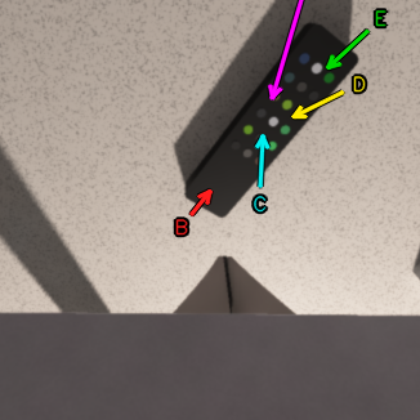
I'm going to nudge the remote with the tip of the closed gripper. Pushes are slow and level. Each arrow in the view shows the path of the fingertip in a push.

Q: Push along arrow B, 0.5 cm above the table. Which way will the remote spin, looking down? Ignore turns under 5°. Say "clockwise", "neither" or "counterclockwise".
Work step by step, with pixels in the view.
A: The push goes from [191, 213] to [209, 191].
In the view, it goes mostly up.
The center of mass is at [261, 130].
The push's line passes through the center of mass.
Pushing up, through the center of mass, slides it with almost no turn.
Answer: neither
